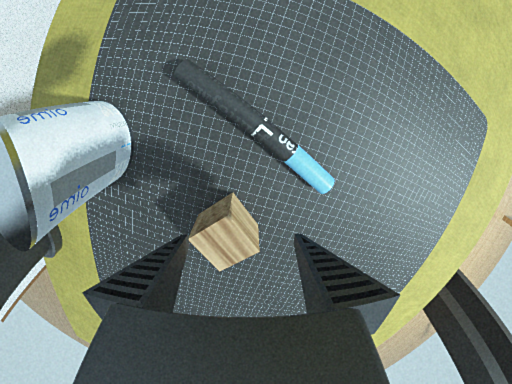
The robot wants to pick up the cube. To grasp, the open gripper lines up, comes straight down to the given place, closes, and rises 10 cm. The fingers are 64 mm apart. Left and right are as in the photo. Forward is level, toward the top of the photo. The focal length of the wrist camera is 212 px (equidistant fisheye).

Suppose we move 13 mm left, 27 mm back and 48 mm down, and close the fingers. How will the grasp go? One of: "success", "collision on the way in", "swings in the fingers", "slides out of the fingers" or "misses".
success

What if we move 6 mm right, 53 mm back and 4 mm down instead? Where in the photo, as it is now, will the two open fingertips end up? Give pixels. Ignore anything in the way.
(209, 291) and (293, 290)

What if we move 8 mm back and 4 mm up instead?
(189, 253) and (294, 253)

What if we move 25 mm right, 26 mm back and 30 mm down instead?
(234, 244) and (314, 241)

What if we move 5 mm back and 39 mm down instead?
(202, 215) and (284, 214)

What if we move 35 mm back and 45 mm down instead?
(207, 242) and (281, 241)

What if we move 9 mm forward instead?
(186, 226) and (295, 225)

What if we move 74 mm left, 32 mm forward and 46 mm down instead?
(117, 170) and (186, 167)

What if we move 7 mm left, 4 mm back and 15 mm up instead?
(172, 259) and (285, 260)
